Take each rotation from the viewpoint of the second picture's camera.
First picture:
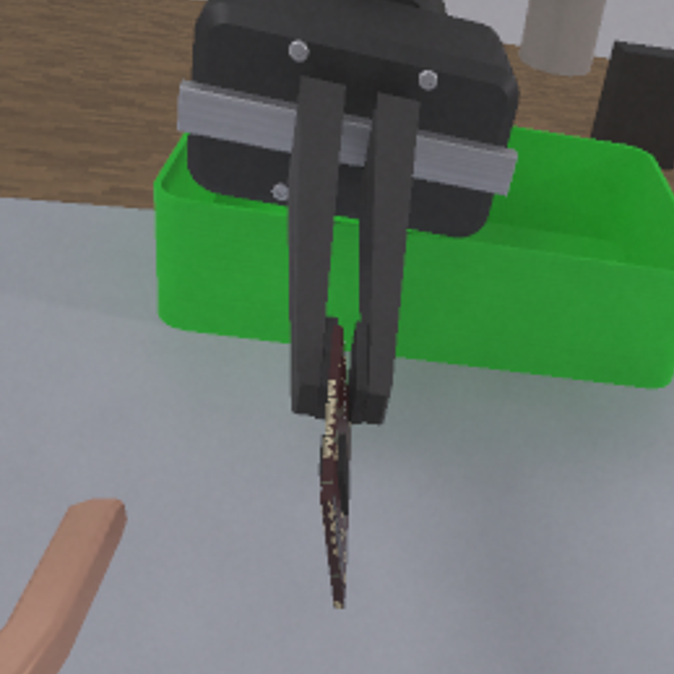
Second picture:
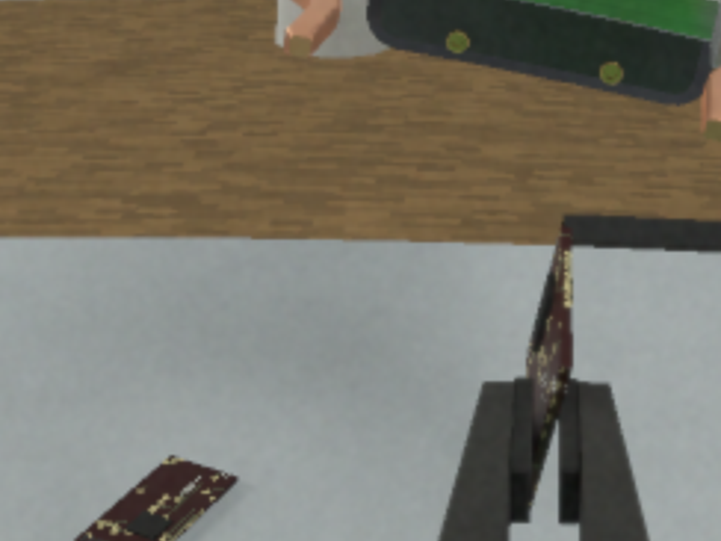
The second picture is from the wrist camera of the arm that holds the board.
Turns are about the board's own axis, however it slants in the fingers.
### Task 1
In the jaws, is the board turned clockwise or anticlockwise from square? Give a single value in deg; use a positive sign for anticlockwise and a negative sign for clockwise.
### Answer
-13

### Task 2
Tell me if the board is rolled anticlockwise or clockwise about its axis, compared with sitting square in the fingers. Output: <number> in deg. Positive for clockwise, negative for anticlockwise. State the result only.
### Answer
13

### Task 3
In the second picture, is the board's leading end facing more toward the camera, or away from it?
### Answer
away
